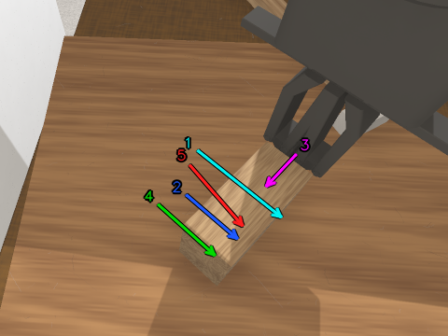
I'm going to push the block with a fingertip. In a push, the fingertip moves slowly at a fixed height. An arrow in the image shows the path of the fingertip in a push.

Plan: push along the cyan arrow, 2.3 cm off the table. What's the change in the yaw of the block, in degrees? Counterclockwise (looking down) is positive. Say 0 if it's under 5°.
-53
